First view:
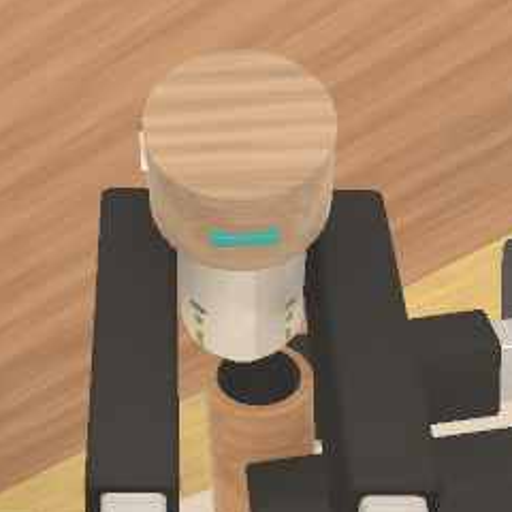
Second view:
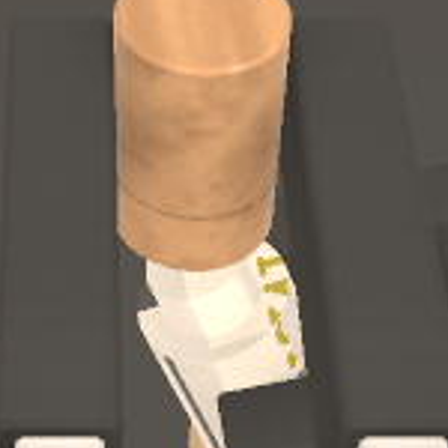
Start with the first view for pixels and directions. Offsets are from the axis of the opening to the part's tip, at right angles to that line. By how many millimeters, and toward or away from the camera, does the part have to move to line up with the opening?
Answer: 0.8 mm away from the camera.

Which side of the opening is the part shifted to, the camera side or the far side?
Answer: The camera side, 0.8 mm.

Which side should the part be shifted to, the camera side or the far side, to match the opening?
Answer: The far side, 0.8 mm.

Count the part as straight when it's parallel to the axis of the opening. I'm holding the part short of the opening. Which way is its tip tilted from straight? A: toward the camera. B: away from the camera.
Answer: B

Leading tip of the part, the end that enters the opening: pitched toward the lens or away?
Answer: Away

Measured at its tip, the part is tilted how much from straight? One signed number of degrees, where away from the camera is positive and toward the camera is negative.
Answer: +20°

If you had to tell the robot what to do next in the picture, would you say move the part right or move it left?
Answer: I'd say move it right.

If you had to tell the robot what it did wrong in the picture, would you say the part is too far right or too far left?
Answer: I'd say it's too far left.

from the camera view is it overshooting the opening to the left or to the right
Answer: to the left
